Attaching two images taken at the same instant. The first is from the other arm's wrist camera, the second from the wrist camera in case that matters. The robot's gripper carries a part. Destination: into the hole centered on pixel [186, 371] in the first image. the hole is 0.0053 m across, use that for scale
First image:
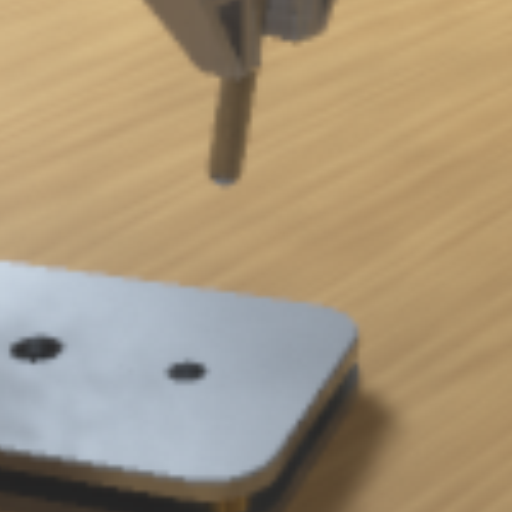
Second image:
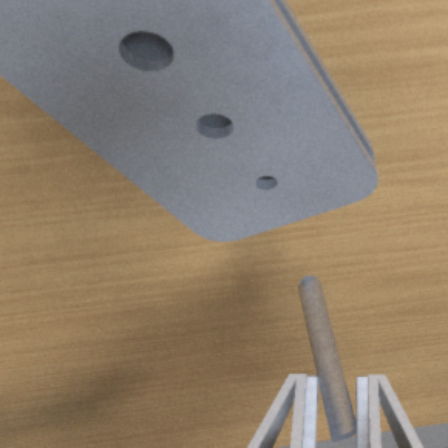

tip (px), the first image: (222, 185)
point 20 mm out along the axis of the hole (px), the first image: (180, 231)
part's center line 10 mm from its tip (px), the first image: (233, 110)
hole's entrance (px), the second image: (266, 183)
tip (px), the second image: (307, 276)
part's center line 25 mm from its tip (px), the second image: (341, 422)
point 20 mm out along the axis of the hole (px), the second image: (264, 265)
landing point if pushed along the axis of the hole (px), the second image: (302, 178)
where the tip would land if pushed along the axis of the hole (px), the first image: (228, 347)

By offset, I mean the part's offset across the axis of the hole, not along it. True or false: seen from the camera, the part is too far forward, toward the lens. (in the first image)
False

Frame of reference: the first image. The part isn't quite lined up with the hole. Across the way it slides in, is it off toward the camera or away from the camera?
away

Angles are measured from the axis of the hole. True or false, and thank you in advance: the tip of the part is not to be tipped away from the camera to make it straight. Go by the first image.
False

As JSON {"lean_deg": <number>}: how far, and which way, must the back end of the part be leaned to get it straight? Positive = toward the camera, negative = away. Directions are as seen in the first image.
{"lean_deg": 5}

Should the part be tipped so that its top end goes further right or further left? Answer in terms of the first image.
left

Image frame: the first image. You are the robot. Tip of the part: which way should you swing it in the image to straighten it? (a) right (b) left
a

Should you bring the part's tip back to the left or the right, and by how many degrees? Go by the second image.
The right, 11°
